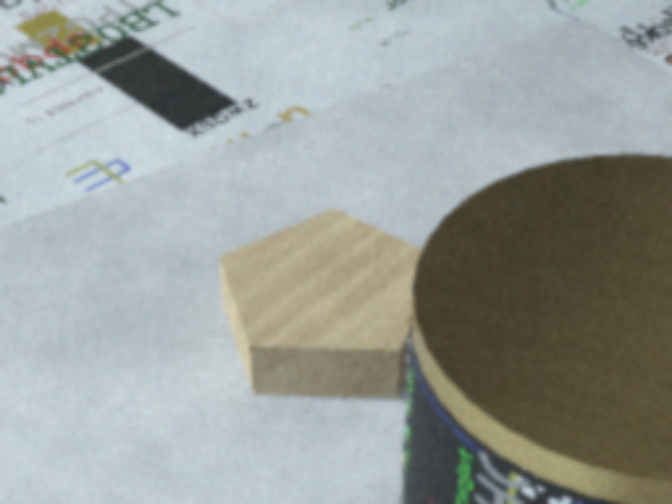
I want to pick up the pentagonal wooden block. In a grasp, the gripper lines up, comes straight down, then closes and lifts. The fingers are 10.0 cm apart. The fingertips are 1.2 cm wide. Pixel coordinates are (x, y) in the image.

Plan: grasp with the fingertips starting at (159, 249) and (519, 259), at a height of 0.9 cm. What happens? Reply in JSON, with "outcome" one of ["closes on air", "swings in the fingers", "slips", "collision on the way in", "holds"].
{"outcome": "slips"}
